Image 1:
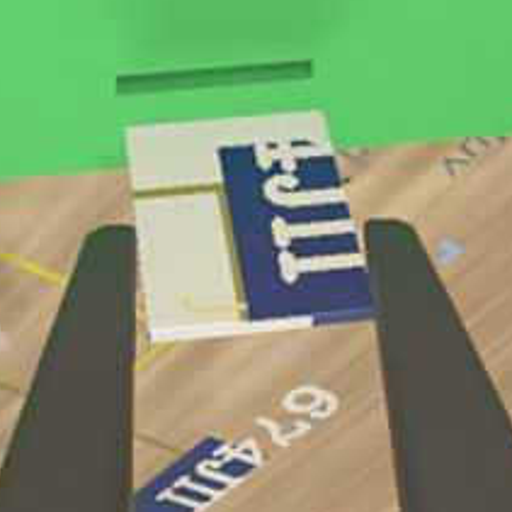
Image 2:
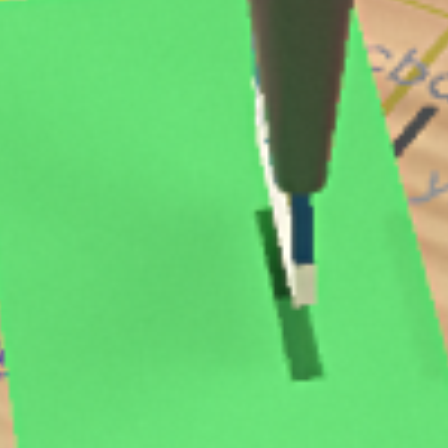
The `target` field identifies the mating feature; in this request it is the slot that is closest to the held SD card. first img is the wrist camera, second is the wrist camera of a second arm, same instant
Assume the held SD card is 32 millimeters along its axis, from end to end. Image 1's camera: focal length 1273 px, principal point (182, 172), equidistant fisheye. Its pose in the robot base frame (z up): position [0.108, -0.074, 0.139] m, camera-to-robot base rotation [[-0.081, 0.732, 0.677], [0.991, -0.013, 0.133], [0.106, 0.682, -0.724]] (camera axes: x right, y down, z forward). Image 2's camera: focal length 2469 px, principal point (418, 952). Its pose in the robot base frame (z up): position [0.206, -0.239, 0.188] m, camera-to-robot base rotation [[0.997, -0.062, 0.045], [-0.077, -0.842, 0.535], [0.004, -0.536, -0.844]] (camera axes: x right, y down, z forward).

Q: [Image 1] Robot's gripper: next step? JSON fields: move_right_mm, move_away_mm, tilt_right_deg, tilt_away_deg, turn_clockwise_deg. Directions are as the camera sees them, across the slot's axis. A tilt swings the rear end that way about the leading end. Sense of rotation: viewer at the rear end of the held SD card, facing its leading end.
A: {"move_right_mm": 0.0, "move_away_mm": -0.1, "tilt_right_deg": 0, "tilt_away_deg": 0, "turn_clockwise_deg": 0}
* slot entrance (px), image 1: (215, 79)
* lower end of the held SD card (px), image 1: (223, 124)
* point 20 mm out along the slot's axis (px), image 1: (236, 188)
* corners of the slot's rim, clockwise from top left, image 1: (115, 78), (312, 61), (311, 80), (117, 97)
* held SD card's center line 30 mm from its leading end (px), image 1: (260, 312)
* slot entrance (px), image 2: (289, 289)
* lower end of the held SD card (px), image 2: (286, 221)
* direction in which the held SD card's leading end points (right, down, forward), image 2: [-0.01, 0.54, 0.84]
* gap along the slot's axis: 8.6 mm
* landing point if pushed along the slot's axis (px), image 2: (289, 289)
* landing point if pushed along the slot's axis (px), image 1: (215, 79)
